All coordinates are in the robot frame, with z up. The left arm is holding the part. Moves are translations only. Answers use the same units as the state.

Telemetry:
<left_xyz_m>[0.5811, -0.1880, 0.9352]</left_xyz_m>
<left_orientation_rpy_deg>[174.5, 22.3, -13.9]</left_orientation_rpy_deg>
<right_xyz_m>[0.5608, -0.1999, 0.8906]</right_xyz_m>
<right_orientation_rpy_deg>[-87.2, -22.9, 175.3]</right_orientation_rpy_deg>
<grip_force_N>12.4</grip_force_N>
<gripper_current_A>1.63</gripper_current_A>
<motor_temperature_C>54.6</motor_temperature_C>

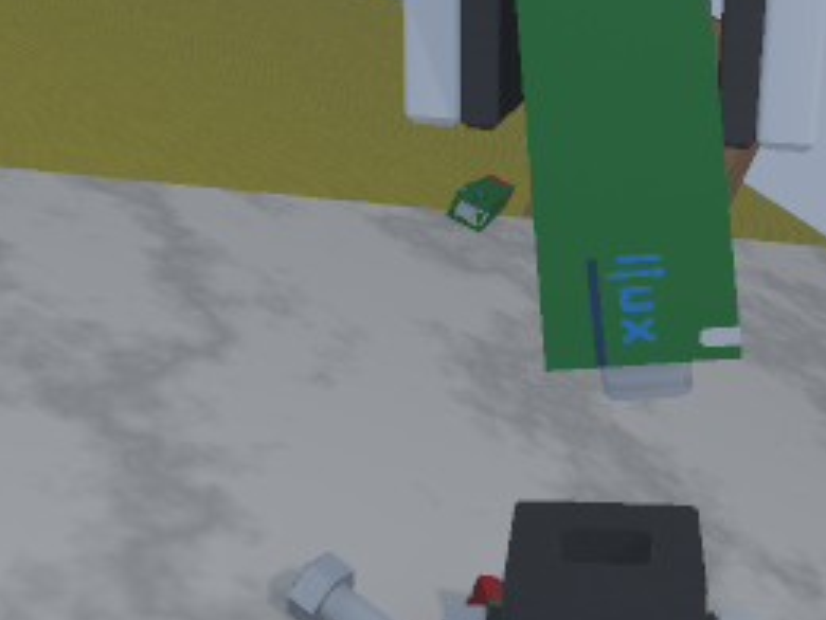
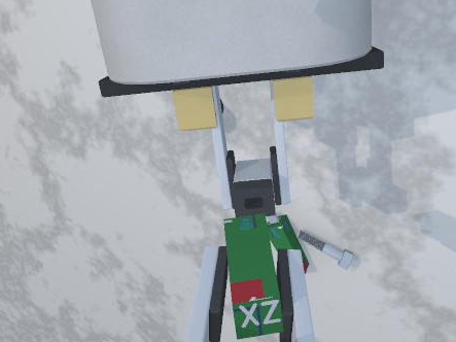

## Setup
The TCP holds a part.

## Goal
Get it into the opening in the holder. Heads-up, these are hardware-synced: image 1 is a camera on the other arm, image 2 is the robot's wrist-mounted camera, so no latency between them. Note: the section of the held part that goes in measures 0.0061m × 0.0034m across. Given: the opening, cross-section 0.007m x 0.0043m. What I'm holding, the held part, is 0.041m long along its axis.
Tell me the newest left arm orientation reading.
[174.5, 22.3, -13.9]
